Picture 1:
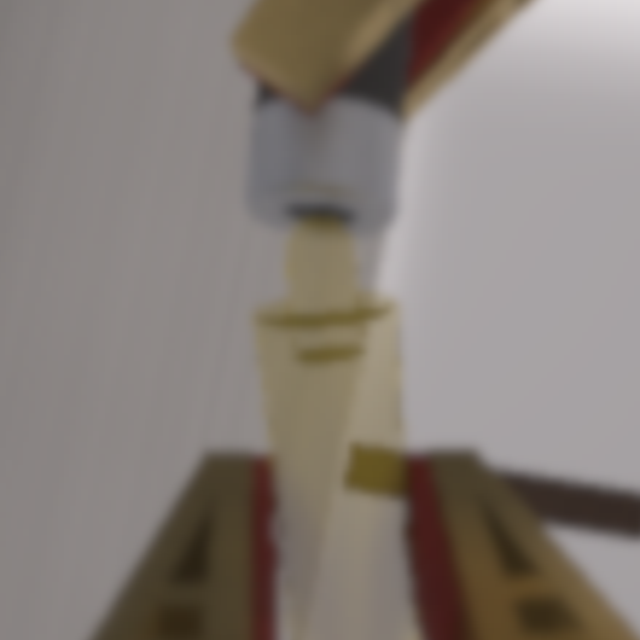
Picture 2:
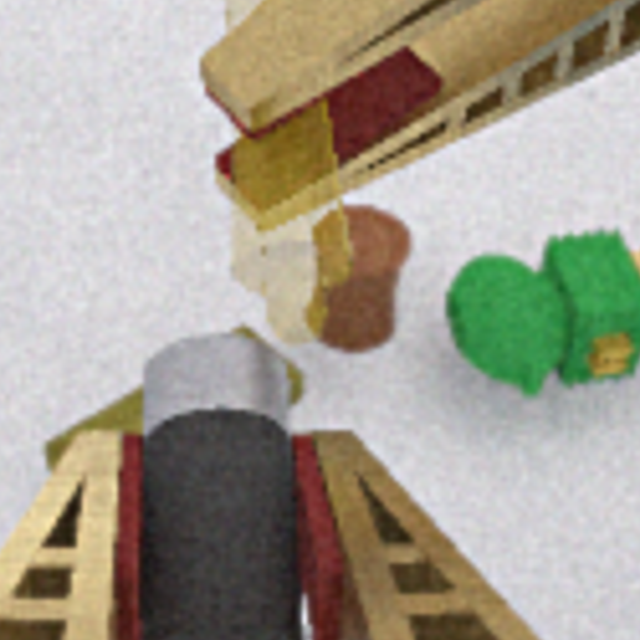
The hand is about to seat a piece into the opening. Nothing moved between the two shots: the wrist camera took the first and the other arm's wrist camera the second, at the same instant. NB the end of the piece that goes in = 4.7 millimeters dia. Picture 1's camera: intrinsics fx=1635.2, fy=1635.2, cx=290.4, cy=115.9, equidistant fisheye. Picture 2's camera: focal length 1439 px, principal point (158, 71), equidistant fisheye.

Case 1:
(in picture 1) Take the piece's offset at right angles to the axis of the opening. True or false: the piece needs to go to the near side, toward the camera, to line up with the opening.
False
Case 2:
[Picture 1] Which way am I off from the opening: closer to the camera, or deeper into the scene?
Closer to the camera.
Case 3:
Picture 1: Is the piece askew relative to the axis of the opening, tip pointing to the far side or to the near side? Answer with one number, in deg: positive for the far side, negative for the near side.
0
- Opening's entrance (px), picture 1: (319, 216)
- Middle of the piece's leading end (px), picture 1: (317, 225)
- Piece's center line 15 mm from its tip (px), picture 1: (337, 445)
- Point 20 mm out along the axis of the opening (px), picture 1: (293, 493)
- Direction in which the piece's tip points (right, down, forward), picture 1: [-0.08, -0.93, 0.37]
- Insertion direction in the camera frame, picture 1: [0.09, -0.92, 0.37]
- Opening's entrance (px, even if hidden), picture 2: (215, 372)
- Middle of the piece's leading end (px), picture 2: (298, 336)
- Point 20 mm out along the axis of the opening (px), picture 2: (209, 179)
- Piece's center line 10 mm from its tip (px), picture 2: (289, 225)
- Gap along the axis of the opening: 0.0028 m
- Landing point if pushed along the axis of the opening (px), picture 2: (300, 365)
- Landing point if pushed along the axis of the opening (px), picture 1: (321, 185)
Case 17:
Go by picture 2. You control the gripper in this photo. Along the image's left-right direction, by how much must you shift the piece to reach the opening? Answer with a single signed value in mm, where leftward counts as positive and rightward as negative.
+6.6 mm
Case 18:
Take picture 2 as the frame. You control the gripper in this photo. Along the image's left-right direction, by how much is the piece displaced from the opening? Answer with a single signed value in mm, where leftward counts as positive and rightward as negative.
-6.6 mm
